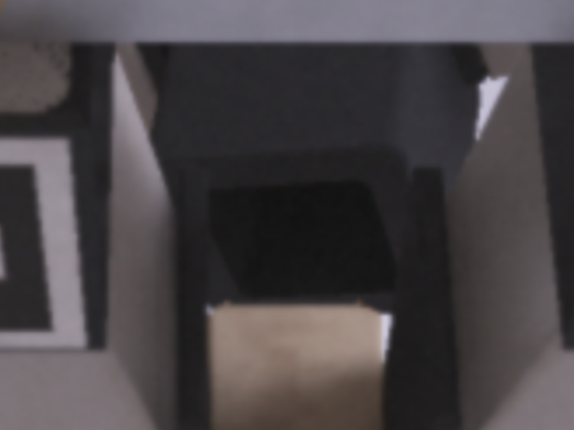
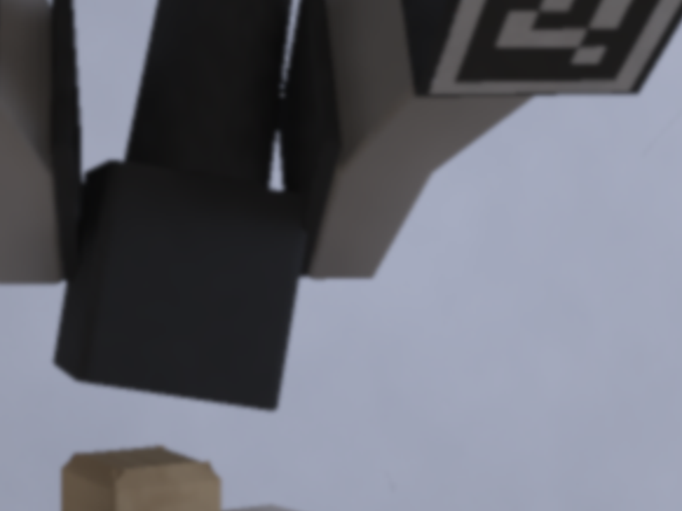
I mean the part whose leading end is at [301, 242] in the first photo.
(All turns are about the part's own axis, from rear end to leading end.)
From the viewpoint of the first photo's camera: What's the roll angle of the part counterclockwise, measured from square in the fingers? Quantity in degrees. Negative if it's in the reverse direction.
-9.4
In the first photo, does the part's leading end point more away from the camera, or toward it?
Toward
